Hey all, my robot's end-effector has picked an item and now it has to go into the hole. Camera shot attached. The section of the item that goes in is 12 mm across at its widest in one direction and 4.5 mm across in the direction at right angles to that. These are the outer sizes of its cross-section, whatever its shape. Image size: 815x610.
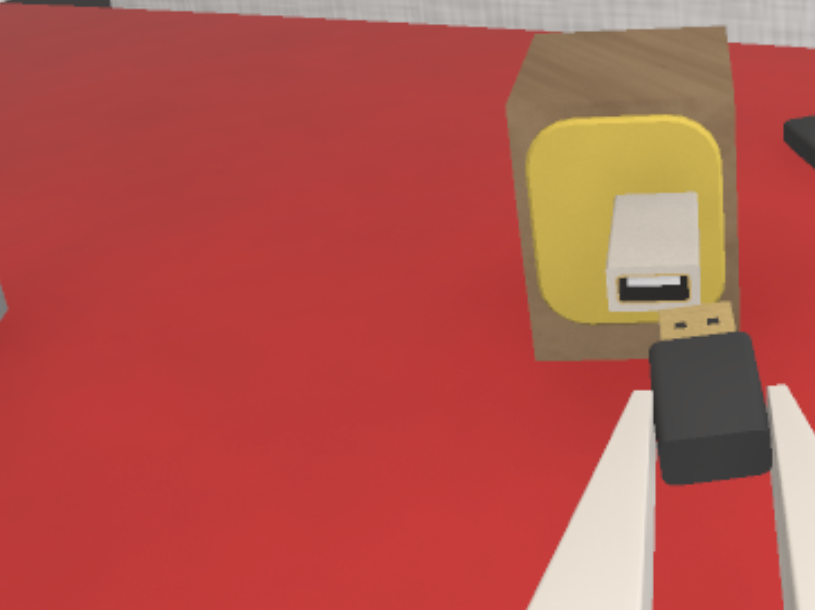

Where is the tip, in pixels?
(695, 315)
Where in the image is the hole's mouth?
(653, 288)
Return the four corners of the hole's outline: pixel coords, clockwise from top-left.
(617, 277), (688, 275), (689, 299), (619, 302)
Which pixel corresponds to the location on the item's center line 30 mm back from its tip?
(711, 427)
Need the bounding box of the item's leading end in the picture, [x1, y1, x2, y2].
[658, 300, 732, 331]
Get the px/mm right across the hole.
5.5
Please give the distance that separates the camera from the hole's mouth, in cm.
20.4 cm
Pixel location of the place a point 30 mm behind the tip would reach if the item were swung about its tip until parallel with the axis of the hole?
(697, 425)
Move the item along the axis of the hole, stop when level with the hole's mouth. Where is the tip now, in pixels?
(694, 264)
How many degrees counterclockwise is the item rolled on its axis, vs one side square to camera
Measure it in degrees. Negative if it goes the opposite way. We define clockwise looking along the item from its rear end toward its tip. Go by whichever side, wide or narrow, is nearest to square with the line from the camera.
-1
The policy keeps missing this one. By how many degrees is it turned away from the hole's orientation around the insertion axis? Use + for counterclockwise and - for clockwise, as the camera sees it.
4°
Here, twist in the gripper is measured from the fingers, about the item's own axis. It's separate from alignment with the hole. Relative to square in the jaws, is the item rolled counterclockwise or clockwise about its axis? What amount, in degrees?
Counterclockwise, 4 degrees
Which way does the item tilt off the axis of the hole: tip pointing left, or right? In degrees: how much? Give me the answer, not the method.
Left, 4 degrees
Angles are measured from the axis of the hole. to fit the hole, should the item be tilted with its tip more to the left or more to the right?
right
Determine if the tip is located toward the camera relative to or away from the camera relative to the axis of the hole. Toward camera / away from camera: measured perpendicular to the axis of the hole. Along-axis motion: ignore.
Toward
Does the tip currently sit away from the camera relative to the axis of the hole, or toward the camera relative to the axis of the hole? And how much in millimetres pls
Toward, 5 mm
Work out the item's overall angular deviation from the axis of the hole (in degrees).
4 degrees
